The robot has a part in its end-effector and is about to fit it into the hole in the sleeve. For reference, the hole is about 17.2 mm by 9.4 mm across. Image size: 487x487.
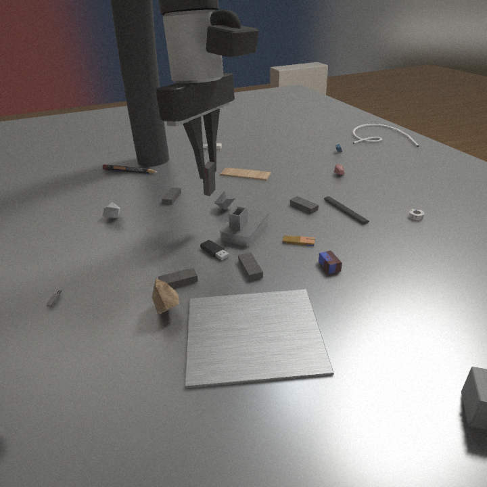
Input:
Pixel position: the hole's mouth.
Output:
[238, 210]

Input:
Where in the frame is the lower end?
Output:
[209, 192]

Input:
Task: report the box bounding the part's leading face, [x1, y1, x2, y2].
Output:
[203, 188, 215, 196]

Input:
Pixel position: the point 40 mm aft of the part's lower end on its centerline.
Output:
[208, 165]

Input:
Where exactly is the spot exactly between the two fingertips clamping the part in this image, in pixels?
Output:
[208, 175]

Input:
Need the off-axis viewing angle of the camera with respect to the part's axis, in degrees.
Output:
54.1°

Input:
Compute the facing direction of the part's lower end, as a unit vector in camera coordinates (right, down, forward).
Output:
[-0.02, 0.73, 0.69]

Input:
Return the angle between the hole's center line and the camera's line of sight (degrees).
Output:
61.2°

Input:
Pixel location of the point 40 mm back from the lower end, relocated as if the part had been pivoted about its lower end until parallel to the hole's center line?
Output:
[207, 163]

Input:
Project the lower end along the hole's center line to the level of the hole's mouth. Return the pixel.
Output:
[210, 203]

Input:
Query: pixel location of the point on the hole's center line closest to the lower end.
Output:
[237, 199]

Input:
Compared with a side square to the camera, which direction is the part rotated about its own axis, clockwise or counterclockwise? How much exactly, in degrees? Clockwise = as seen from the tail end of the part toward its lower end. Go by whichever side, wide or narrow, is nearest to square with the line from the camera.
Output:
Hard to tell from this view: somewhere between 50.0° clockwise and 12.0° clockwise. I'd look again from closer, or from another side.

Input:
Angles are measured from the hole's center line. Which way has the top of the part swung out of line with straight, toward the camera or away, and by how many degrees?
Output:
Toward the camera, 10.0°

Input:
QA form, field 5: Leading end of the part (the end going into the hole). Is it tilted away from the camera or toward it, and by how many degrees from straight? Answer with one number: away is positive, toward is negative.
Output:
10.0°

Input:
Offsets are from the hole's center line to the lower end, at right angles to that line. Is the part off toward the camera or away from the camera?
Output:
away from the camera

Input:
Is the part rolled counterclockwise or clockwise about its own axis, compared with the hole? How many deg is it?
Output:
Unclear from this view: probably between 13.0° clockwise and 24.0° counterclockwise. A closer look or another angle would help.
